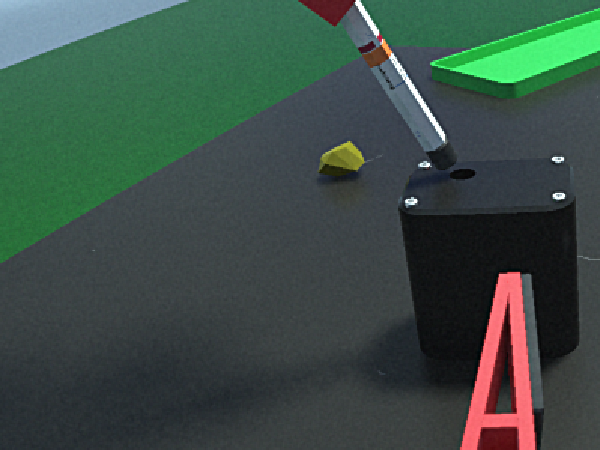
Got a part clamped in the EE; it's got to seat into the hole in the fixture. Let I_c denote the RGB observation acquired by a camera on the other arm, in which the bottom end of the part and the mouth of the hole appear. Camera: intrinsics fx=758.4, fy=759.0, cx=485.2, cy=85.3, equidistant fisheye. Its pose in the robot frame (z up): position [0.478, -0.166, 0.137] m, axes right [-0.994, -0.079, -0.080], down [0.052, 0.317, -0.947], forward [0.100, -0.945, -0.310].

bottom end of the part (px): (448, 163)
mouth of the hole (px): (462, 174)
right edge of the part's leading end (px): (456, 158)
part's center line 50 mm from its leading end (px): (374, 49)
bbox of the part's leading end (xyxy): [439, 157, 456, 170]
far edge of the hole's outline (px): (461, 168)
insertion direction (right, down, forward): [0.08, 0.95, 0.31]
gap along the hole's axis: 4 mm
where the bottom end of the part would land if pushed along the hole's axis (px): (449, 174)
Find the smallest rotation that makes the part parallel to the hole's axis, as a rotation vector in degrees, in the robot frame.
[7, -24, 0]
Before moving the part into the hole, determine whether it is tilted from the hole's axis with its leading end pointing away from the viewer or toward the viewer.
away
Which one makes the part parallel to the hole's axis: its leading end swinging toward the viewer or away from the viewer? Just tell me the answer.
toward
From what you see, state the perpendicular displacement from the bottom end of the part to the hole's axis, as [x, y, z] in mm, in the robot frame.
[-4.8, 0.4, 0.0]
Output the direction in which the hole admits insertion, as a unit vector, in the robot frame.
[0.00, 0.00, -1.00]
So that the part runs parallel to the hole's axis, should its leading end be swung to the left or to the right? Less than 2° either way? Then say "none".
left
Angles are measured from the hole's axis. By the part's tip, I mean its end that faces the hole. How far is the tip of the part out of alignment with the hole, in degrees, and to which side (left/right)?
24.4 degrees, right
